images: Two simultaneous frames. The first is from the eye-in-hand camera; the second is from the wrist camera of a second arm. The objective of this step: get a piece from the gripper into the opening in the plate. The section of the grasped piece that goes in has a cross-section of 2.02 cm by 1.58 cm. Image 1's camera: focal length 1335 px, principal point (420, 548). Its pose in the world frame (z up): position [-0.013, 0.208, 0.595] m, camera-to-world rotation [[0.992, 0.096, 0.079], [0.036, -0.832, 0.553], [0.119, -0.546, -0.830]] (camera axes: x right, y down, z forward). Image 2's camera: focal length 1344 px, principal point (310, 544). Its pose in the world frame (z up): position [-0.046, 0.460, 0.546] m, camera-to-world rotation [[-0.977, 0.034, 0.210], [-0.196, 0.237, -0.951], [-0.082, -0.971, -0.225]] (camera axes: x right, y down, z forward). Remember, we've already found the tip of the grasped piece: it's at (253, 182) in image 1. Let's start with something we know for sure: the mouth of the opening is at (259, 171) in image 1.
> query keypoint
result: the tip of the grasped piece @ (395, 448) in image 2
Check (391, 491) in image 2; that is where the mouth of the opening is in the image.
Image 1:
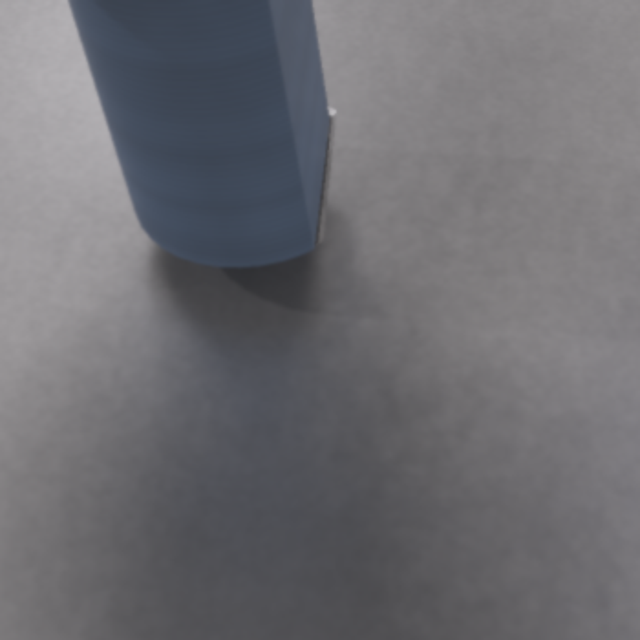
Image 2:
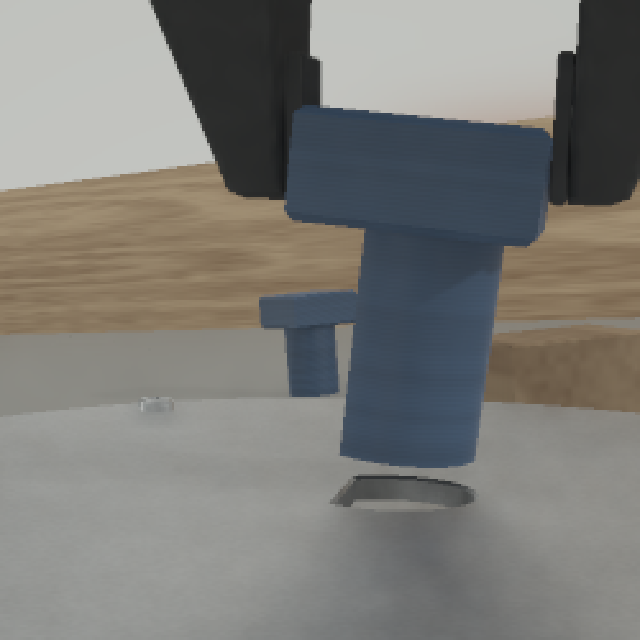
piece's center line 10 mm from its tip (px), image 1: (231, 78)
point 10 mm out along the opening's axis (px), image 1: (248, 75)
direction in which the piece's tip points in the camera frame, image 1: [0.07, 0.57, 0.82]
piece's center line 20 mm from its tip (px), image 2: (415, 289)
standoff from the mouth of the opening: 0.43 cm
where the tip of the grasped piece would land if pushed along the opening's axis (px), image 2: (394, 481)
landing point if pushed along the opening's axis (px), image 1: (258, 221)
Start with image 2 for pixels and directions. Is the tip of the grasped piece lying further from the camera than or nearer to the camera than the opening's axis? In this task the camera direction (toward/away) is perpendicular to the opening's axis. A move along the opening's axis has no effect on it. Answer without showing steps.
further
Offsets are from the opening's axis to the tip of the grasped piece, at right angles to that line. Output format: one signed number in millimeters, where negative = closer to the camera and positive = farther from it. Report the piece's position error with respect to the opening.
6.4
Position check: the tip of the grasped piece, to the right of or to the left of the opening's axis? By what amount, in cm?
0.03 cm right
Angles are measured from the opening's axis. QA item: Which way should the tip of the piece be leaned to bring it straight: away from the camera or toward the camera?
The tip should be leaned 2° toward the camera.
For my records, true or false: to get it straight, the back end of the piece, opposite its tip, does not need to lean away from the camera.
False
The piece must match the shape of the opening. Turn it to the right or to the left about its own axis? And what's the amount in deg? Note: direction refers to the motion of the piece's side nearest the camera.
0 deg
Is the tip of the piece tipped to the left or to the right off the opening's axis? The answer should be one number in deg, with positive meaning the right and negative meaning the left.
-5
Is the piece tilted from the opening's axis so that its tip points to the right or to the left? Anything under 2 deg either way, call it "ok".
left
